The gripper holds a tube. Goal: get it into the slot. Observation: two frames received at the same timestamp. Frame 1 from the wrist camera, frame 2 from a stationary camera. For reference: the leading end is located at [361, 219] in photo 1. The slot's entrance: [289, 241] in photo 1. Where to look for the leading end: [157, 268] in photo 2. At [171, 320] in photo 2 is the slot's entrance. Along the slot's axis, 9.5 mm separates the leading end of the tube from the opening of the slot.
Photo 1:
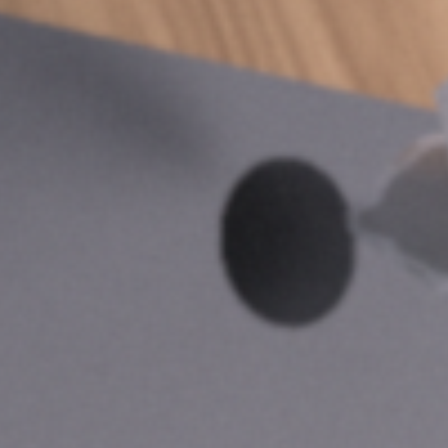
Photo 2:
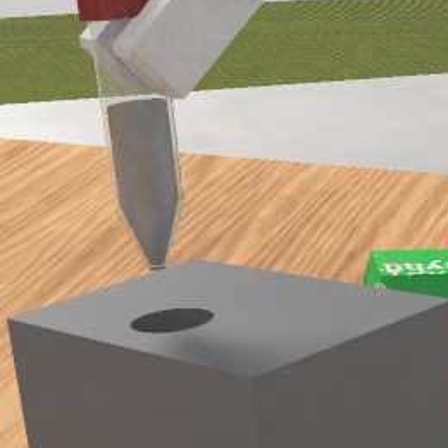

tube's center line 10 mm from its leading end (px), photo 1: [441, 211]
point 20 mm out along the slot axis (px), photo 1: [442, 228]
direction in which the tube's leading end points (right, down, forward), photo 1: [-0.49, 0.21, 0.84]
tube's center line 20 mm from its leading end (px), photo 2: [142, 148]
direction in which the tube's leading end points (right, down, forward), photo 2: [0.11, 0.92, 0.38]
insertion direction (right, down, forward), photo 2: [0.12, 0.92, 0.38]
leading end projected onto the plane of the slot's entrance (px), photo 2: [164, 322]
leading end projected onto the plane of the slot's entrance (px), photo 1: [293, 225]

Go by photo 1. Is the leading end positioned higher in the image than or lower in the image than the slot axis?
higher

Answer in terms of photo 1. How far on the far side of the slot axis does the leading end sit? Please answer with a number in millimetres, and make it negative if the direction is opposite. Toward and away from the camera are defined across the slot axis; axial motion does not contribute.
1

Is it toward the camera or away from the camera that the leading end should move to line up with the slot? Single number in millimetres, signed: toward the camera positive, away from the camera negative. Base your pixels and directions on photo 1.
1
